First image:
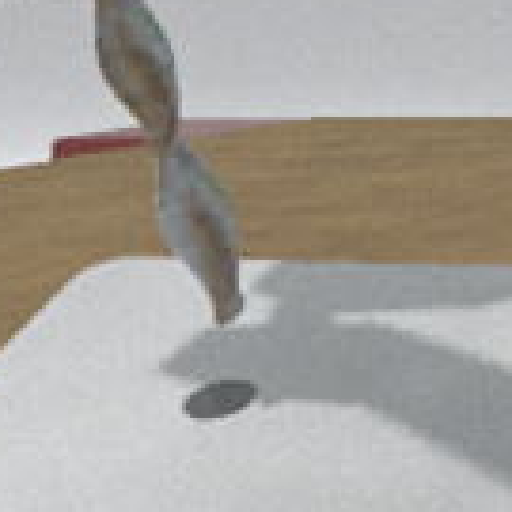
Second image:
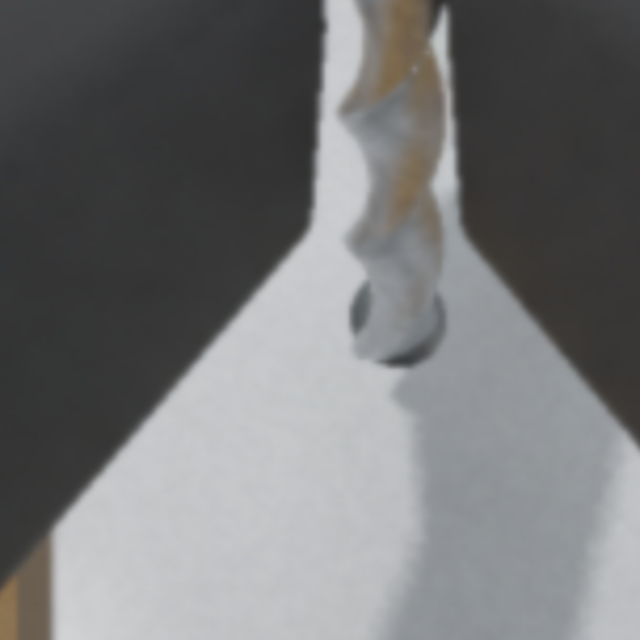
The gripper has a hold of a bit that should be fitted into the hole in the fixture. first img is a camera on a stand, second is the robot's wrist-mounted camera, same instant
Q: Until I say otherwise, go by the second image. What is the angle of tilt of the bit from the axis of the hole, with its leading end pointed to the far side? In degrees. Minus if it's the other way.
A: -7
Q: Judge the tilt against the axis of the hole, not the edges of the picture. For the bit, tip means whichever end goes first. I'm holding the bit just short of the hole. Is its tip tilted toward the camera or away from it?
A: Toward the camera.
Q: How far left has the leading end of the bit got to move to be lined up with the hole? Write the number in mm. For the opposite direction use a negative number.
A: 0
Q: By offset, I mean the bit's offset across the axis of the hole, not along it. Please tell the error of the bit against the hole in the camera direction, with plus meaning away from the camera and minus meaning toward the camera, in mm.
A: -4 mm
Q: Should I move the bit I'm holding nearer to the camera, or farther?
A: I should move it farther.
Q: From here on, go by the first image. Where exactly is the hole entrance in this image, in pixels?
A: [220, 399]
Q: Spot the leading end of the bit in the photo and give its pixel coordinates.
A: [229, 308]
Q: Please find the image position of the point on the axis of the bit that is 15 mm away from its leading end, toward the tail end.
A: [171, 153]
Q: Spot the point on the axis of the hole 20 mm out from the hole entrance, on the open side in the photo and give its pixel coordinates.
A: [166, 197]
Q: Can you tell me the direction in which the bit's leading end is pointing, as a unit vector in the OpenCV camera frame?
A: [0.26, 0.89, 0.38]
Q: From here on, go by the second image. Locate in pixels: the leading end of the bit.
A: [394, 333]
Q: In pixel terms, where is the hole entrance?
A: [397, 318]
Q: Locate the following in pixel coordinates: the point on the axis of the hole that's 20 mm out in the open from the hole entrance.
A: [399, 217]
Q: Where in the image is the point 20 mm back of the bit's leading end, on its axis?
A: [391, 184]
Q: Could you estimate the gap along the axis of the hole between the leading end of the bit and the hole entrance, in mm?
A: 10 mm
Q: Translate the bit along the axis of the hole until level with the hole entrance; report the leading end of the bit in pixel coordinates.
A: [393, 375]
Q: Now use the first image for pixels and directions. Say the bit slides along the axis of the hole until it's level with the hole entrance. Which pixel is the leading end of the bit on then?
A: [254, 404]
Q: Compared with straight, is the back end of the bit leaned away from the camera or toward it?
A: Away from the camera
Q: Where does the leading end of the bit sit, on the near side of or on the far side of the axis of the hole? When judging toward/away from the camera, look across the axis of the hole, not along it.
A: near side
